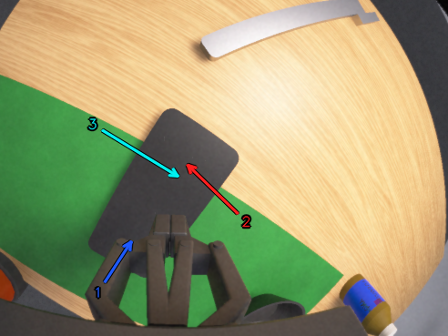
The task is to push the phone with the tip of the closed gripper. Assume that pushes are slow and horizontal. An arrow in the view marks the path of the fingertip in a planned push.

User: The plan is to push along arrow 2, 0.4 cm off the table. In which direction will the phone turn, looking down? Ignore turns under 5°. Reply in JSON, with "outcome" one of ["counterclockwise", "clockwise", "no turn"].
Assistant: {"outcome": "counterclockwise"}
